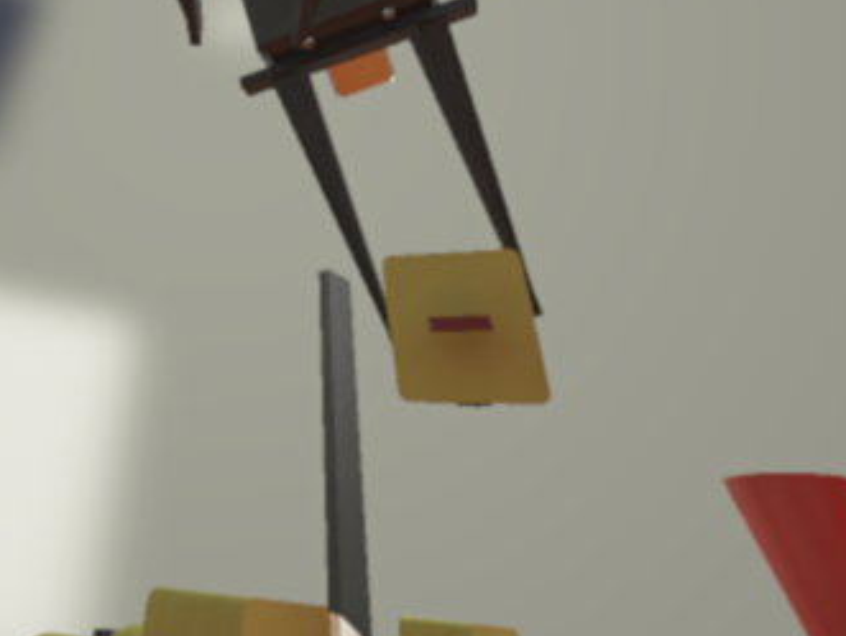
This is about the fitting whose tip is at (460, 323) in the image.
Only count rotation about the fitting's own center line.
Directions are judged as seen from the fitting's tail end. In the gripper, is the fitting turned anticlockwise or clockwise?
Anticlockwise

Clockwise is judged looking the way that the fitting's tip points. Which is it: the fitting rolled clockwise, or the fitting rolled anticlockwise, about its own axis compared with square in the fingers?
Anticlockwise
